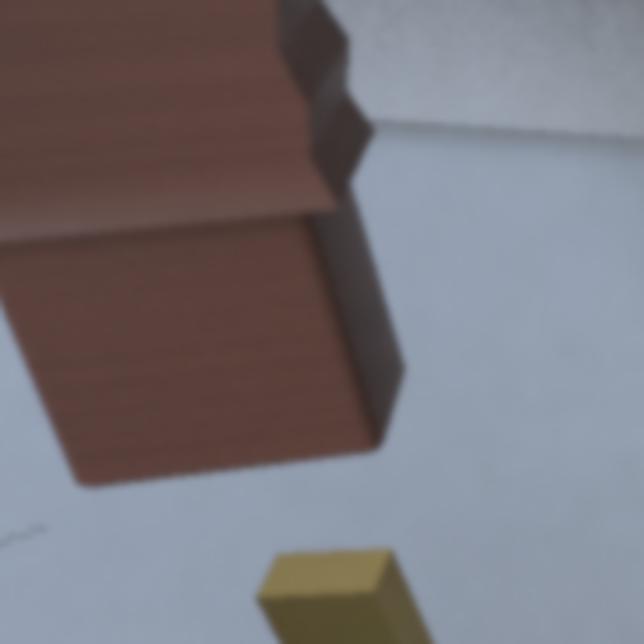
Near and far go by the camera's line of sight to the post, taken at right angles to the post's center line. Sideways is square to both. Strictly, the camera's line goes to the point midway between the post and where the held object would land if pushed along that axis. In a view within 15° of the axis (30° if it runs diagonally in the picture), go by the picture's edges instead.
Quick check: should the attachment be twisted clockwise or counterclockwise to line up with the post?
clockwise

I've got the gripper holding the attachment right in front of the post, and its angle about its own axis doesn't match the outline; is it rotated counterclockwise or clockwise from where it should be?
It's rotated 12° counterclockwise from where it should be.

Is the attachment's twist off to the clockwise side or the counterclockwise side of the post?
counterclockwise

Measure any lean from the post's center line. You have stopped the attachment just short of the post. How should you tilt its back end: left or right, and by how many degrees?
Left, 6°

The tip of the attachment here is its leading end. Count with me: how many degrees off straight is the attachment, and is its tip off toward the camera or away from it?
10 degrees, toward the camera.
